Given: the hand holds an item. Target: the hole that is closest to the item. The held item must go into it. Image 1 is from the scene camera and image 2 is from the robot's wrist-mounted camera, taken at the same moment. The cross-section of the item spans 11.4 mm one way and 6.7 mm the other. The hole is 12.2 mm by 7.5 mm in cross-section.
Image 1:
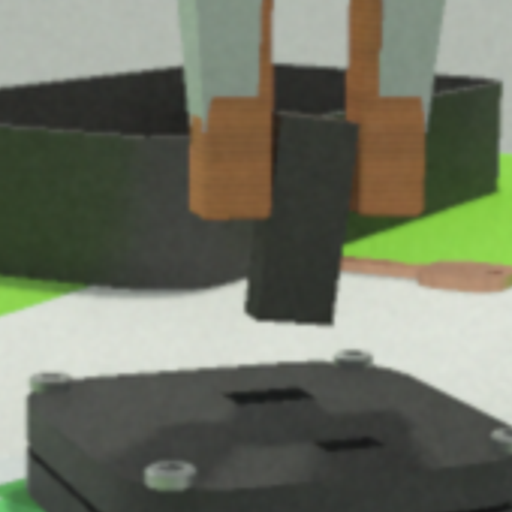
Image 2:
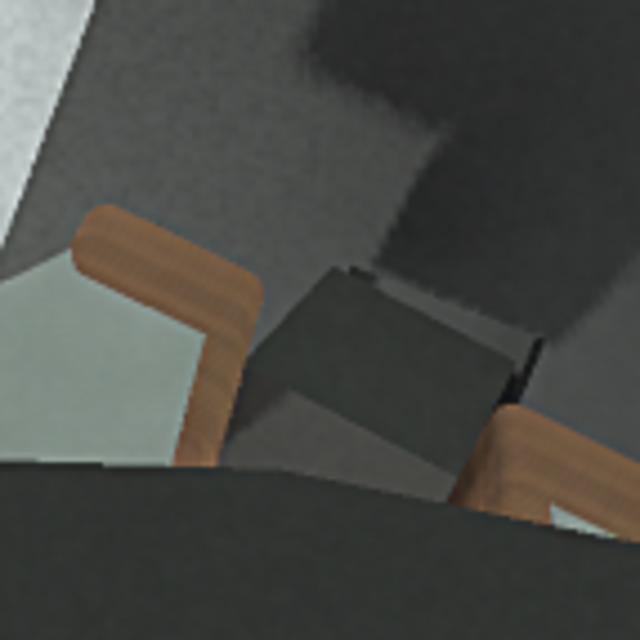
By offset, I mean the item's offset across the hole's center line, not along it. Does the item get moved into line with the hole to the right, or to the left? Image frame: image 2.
right

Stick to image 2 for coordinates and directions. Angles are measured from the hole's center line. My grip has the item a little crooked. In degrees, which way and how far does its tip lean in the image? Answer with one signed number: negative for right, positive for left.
-6°

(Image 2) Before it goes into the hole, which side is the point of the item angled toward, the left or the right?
It's angled toward the right.

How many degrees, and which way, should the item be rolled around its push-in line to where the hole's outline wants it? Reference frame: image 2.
5° counterclockwise.

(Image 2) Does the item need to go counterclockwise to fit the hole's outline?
Yes

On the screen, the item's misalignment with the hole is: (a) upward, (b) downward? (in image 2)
(a) upward

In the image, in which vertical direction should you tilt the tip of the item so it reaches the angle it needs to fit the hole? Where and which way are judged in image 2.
Up

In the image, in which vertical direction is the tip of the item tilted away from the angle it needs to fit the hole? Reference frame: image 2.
Down
